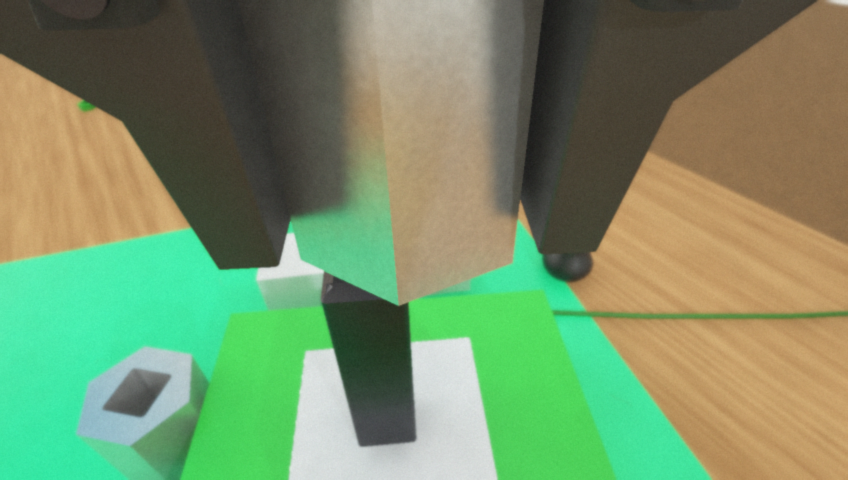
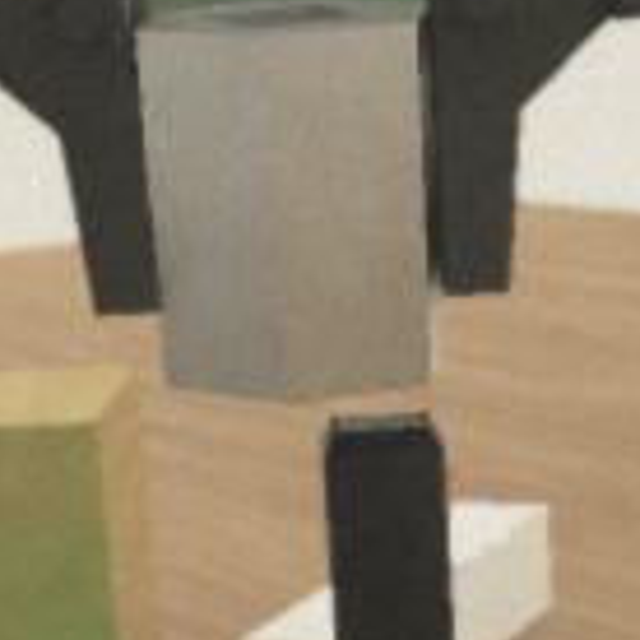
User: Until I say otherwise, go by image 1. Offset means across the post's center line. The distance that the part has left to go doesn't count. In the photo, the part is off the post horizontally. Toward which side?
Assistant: The right side

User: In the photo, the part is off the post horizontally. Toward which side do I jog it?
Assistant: The left side

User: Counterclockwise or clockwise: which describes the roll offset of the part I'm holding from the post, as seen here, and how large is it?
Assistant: Counterclockwise, 21.9°.

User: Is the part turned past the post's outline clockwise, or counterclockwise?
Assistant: counterclockwise

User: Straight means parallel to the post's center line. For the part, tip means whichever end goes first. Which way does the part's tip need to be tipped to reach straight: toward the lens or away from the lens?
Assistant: Away from the lens, by 4.9°.

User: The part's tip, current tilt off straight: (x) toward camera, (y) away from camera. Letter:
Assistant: x
